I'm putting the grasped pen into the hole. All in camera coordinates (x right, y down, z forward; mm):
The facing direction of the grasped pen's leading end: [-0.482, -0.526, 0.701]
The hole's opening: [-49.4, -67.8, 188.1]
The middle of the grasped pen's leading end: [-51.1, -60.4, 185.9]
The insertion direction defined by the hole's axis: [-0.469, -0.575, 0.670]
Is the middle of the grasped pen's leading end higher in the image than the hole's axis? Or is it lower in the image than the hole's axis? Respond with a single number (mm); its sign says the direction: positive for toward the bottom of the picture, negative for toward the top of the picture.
4.2
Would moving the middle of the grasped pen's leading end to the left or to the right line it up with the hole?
Right
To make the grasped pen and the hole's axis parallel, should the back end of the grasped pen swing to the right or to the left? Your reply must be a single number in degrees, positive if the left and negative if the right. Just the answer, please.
1
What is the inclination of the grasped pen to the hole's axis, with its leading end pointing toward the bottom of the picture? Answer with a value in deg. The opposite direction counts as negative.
3
